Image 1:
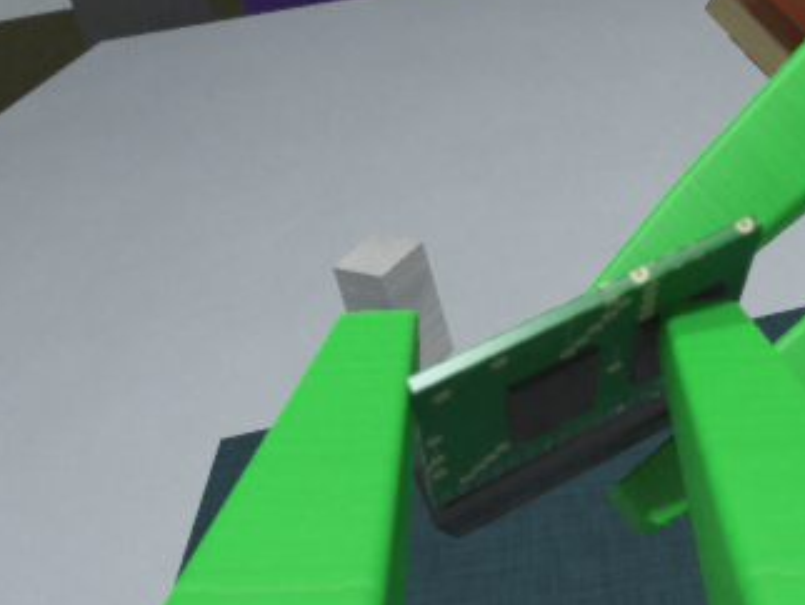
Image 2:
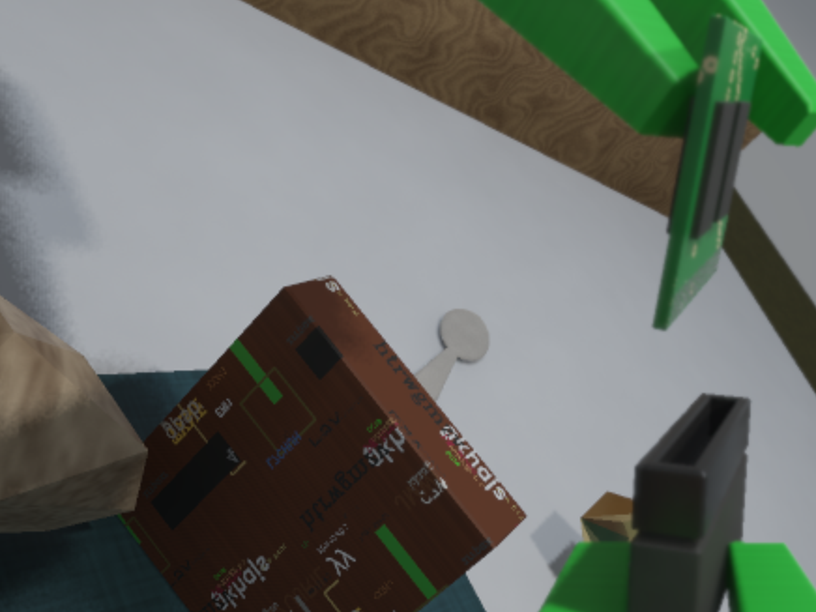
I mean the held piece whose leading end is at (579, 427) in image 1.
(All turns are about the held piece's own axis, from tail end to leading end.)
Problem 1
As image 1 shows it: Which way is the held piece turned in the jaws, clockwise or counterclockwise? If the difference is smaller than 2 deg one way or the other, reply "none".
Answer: Counterclockwise
